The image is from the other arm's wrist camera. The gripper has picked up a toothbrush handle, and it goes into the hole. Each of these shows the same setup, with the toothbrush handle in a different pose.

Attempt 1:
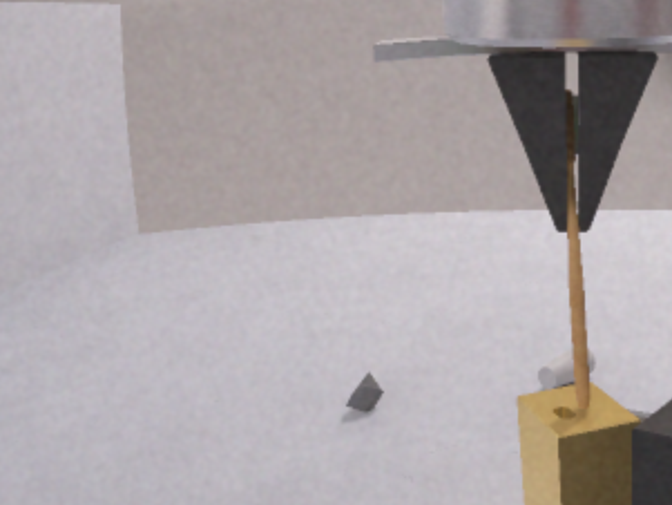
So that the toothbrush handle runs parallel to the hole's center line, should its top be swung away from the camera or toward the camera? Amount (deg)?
Toward, 11.6 degrees
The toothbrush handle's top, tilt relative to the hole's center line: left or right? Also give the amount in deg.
Left, 2.1 degrees
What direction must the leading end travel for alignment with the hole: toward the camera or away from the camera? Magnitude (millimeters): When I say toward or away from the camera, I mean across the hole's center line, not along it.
Toward, 1.6 mm
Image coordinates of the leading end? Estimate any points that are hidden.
(583, 407)
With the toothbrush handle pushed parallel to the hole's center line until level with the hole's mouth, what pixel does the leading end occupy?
(583, 410)
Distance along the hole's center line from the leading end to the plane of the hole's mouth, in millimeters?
1.2 mm

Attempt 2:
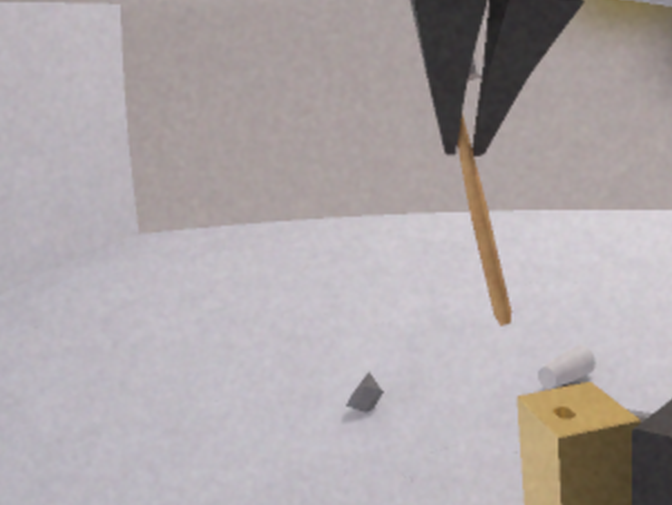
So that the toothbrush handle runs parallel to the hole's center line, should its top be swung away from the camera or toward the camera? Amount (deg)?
Toward, 12.9 degrees
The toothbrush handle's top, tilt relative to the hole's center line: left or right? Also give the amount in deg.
Left, 11.1 degrees
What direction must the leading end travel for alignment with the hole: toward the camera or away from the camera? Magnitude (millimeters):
Toward, 12.2 mm
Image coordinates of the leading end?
(505, 324)
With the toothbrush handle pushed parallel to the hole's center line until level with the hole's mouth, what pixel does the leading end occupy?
(510, 402)
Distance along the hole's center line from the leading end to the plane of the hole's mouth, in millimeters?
30.5 mm

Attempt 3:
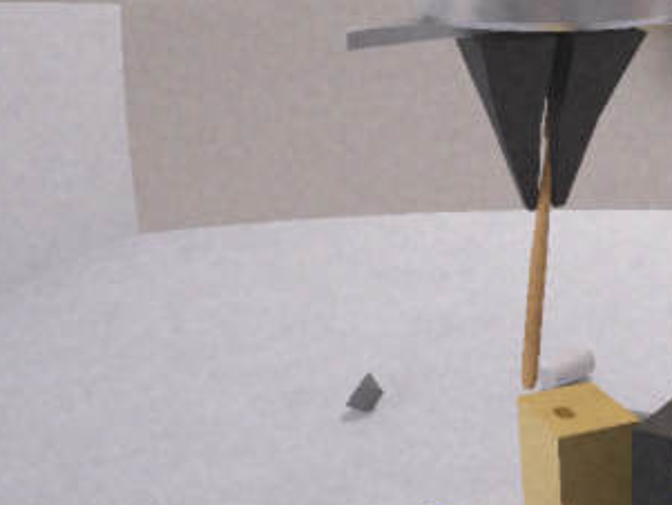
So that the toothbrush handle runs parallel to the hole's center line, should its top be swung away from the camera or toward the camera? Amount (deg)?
Toward, 17.2 degrees
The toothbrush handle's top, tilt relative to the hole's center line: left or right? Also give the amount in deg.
Right, 6.6 degrees
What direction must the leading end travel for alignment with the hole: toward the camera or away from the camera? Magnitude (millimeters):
Away, 5.2 mm
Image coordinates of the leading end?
(528, 389)
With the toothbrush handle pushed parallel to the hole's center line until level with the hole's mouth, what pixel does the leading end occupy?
(530, 420)
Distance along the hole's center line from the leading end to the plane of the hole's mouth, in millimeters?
11.8 mm

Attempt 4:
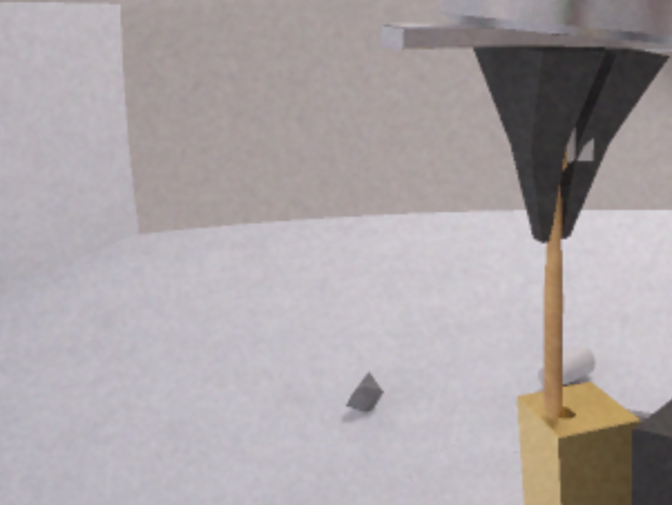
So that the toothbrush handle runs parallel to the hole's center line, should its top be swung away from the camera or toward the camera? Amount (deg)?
Away, 1.0 degrees
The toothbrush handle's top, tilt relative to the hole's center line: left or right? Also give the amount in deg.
Right, 2.2 degrees
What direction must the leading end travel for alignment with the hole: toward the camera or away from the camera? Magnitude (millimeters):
Away, 2.9 mm
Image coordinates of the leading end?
(552, 416)
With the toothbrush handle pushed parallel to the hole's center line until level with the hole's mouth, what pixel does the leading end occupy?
(552, 416)
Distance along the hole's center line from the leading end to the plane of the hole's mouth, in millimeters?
0.3 mm

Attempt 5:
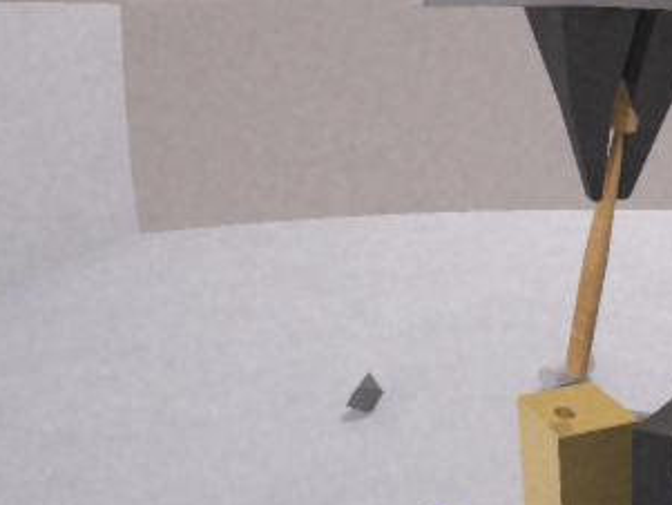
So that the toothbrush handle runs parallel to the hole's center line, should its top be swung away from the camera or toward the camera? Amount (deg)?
Away, 1.6 degrees
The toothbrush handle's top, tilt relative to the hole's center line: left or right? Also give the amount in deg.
Right, 10.5 degrees
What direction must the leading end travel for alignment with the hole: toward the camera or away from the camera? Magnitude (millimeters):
Toward, 1.7 mm
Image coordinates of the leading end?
(575, 375)
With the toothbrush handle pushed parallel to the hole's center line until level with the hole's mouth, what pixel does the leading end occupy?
(576, 410)
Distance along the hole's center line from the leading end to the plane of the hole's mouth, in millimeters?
13.6 mm

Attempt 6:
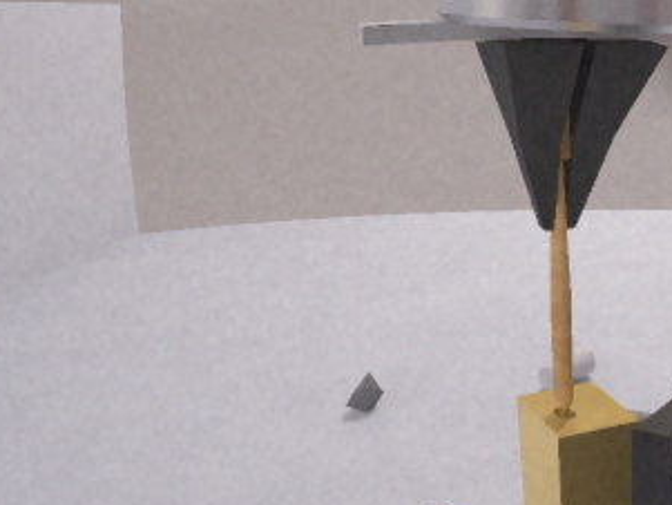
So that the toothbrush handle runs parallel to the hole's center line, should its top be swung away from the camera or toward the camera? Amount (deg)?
0.0 degrees
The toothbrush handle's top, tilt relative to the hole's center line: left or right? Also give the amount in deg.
0.0 degrees
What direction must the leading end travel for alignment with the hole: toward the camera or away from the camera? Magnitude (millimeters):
0.0 mm
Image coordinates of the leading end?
(564, 405)
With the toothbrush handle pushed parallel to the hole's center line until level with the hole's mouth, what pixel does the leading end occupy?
(564, 412)
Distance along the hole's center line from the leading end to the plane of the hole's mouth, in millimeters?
3.0 mm
